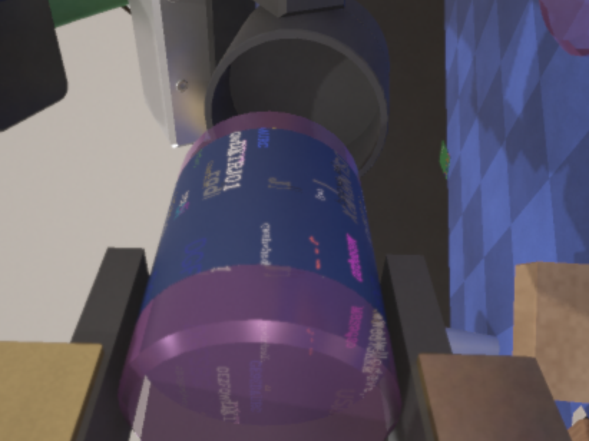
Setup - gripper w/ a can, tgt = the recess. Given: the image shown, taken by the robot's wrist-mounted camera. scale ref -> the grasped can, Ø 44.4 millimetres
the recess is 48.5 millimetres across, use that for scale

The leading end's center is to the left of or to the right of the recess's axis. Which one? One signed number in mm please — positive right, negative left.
-1.3

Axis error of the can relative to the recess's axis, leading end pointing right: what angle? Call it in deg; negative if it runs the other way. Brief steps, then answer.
Leading end at (269, 189)
50 mm back along its center line: (261, 353)
If it were straight, that would be at (219, 351)
The difference has a component of 40.6 px right
At about 5.68 px/mm, that's 40.6 / 5.68 = 7.1 mm
Its rear end leans asin(7.1 / 50) = 8° that way, so its leading end points left
So: -8

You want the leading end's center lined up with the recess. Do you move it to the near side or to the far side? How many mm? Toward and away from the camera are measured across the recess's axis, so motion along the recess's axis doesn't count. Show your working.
Leading end at (269, 189), recess at (293, 123)
Gap along the axis ≈ 29.2 mm
Pushed straight in, it lands at (286, 132)
Its miss has a component of 10.1 px to the far side
Scale that way ≈ 3.09 px/mm
Offset = 10.1 / 3.09 = 3.3 mm
So: near side, 3.3 mm

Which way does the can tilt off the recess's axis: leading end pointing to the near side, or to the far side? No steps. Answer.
far side
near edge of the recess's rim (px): (318, 42)
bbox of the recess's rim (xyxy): [211, 38, 380, 193]
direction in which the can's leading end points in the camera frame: [0.03, -0.65, 0.76]
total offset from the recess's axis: 3.5 mm
